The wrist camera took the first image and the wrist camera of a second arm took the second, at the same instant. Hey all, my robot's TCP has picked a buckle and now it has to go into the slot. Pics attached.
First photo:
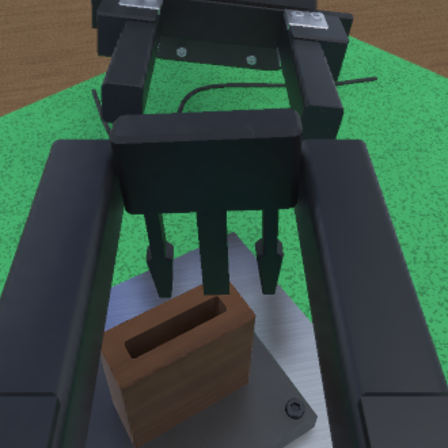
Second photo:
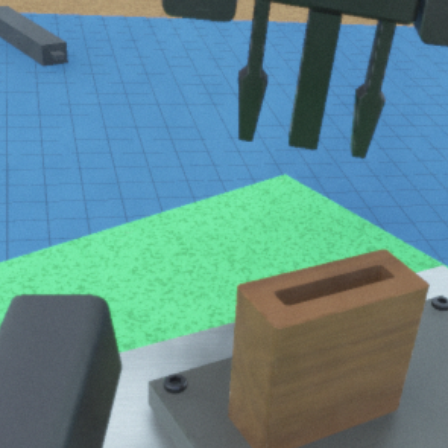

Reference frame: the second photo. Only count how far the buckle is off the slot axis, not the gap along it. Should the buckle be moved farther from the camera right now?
No
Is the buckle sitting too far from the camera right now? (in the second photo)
Yes
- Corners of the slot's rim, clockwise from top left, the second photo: (272, 292), (380, 264), (396, 277), (286, 306)
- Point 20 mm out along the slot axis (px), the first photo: (173, 284)
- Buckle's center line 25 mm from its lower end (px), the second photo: (323, 24)
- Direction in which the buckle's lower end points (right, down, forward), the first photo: [0.05, 0.75, 0.66]
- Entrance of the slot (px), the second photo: (336, 284)
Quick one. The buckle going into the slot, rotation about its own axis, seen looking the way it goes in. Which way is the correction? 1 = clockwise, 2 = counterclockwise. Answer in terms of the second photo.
2
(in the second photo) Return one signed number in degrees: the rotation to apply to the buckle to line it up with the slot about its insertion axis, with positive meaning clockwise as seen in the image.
-30.9
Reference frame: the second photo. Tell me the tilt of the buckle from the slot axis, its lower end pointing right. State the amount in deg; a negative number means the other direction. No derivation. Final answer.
-3.2
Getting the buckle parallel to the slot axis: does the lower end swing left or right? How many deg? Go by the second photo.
Right, 3.2°
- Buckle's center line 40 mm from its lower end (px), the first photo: (207, 156)
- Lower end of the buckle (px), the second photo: (302, 143)
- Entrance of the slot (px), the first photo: (177, 325)
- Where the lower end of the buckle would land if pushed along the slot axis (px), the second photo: (288, 262)
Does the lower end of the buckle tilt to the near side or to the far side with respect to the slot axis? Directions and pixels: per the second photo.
Far side
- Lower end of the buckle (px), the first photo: (216, 286)
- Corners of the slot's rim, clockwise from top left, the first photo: (122, 342), (217, 295), (228, 310), (132, 360)
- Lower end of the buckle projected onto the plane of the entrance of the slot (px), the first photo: (215, 351)
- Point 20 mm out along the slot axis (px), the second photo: (348, 207)
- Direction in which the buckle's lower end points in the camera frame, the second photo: [-0.16, 0.75, 0.64]
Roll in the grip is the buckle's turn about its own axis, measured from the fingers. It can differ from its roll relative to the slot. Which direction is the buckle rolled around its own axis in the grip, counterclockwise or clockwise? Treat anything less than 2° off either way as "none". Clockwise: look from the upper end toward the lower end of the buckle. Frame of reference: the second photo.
none
